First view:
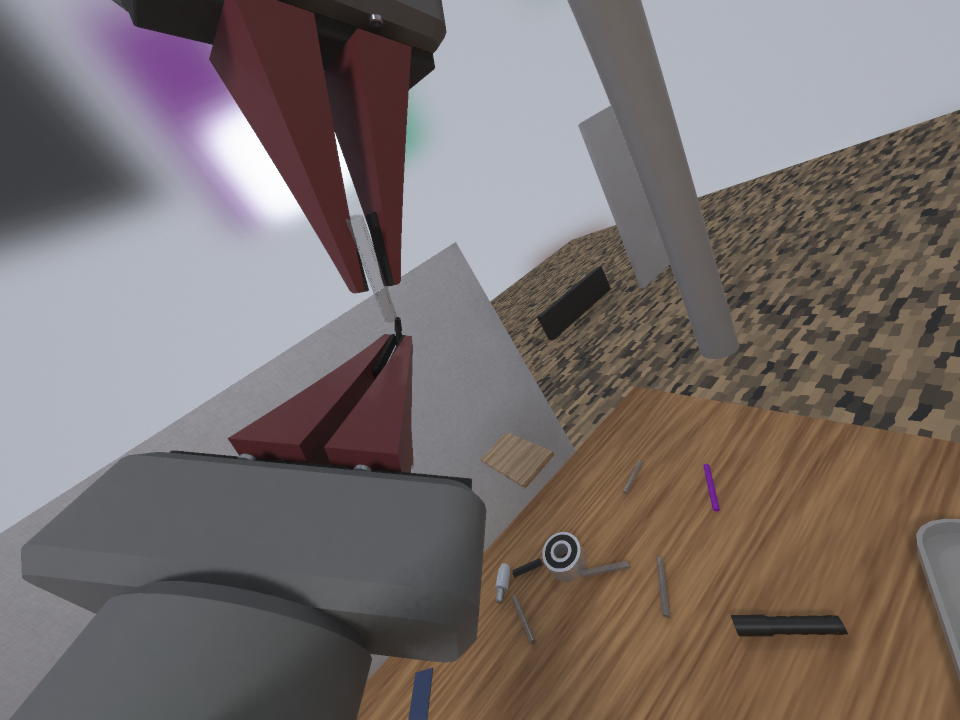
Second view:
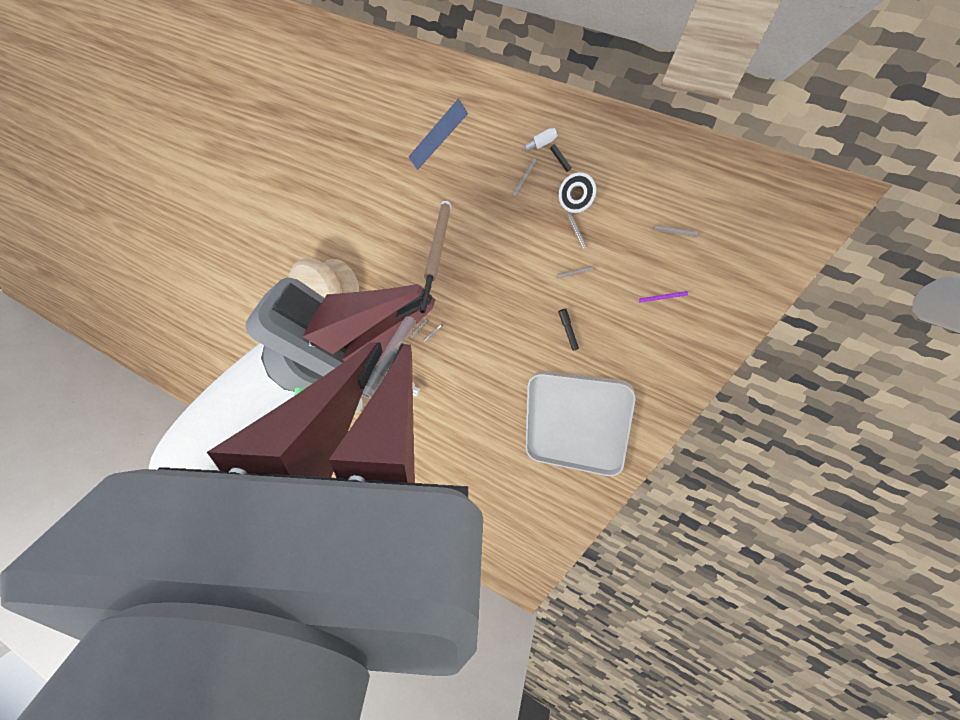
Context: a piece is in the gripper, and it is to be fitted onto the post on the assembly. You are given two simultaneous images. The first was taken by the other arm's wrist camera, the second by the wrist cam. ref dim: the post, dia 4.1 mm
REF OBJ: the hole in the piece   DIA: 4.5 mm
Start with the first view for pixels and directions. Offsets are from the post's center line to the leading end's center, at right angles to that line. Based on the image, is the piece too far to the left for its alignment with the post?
Yes
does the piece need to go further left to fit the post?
no
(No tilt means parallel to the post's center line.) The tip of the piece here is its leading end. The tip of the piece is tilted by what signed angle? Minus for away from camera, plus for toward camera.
-12.4°
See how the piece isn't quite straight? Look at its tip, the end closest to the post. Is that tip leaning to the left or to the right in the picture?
Right
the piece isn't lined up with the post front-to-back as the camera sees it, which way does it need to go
back, away from the camera
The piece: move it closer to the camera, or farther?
Farther
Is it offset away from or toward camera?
Toward
